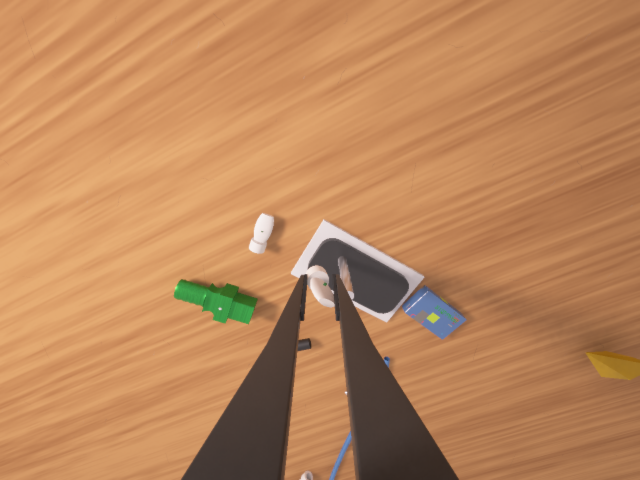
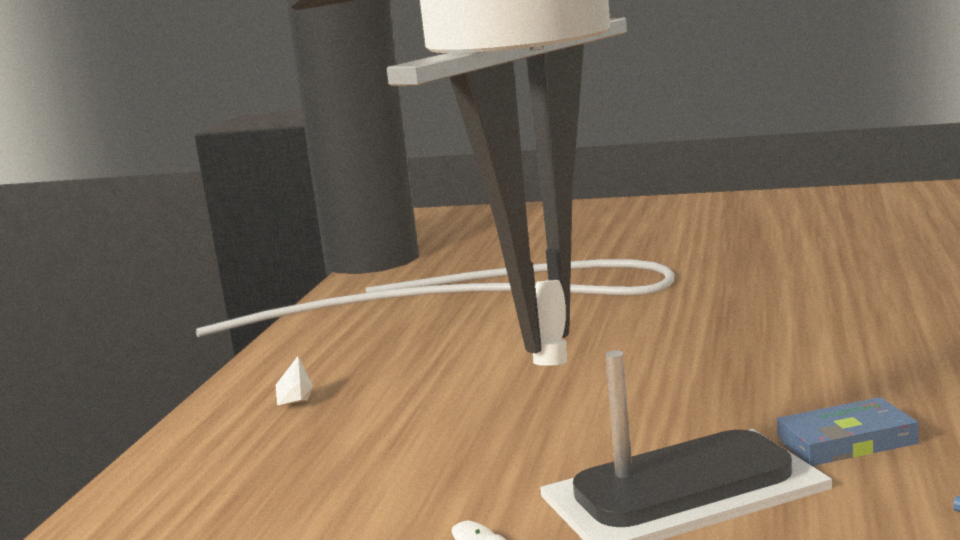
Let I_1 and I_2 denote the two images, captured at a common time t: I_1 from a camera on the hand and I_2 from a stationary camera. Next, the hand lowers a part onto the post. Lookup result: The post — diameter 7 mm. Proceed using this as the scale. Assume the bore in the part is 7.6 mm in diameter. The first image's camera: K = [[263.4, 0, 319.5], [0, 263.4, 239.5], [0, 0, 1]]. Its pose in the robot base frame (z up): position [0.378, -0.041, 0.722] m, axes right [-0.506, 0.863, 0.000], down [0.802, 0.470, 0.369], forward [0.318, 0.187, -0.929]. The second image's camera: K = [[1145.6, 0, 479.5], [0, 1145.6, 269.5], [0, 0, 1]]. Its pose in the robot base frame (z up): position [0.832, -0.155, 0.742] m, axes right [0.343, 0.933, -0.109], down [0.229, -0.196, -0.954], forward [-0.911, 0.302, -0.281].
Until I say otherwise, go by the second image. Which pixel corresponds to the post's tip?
(614,353)
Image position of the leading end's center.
(550,362)
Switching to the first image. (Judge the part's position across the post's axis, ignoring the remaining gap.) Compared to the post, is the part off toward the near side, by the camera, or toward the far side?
Toward the near side, 17.5 mm.
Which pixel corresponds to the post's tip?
(348,295)
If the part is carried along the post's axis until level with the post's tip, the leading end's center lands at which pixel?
(315,274)
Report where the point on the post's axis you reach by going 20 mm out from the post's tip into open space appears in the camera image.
(352,315)
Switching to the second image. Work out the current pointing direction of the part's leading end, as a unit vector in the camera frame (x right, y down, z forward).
[0.03, 0.99, 0.11]
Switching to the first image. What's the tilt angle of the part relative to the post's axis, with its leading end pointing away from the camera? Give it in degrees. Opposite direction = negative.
2
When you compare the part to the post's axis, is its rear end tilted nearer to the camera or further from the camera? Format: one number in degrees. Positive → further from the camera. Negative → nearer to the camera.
-2
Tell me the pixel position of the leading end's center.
(315,275)
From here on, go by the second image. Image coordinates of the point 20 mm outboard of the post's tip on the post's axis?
(610,305)
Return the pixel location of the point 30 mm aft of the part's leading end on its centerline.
(548,285)
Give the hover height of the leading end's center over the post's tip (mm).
1.3 mm
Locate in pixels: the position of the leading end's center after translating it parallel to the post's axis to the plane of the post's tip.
(550,366)
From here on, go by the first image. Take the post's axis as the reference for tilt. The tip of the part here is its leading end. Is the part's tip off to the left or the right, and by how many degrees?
The left, 11°
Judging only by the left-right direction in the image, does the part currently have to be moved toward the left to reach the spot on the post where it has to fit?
No
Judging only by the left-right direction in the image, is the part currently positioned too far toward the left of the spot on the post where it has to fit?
Yes
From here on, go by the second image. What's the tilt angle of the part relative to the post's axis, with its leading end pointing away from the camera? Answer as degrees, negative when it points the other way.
-11
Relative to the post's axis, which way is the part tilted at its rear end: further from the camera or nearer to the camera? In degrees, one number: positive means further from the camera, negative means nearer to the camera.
11
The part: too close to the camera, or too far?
Too close
